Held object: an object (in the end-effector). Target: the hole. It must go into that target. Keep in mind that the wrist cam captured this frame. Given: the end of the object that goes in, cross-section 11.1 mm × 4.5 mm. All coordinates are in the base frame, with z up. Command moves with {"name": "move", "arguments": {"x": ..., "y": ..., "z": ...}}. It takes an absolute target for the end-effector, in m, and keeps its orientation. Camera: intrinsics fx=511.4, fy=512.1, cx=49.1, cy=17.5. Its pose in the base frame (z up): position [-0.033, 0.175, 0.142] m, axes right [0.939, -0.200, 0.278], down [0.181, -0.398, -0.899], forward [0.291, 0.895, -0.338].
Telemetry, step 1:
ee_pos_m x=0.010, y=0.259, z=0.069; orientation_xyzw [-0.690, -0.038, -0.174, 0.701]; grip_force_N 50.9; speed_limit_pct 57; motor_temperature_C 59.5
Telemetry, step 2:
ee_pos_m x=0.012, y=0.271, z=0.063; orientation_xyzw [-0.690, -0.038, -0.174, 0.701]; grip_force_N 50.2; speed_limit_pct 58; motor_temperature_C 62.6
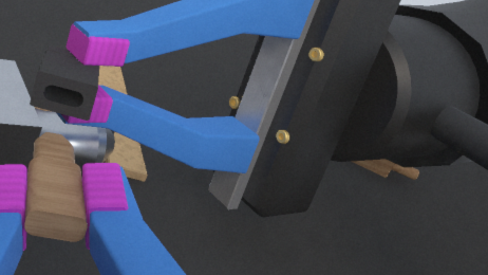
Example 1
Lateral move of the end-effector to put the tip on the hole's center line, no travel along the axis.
{"name": "move", "arguments": {"x": 0.011, "y": 0.272, "z": 0.076}}

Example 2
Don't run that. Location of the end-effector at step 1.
x=0.010, y=0.259, z=0.069
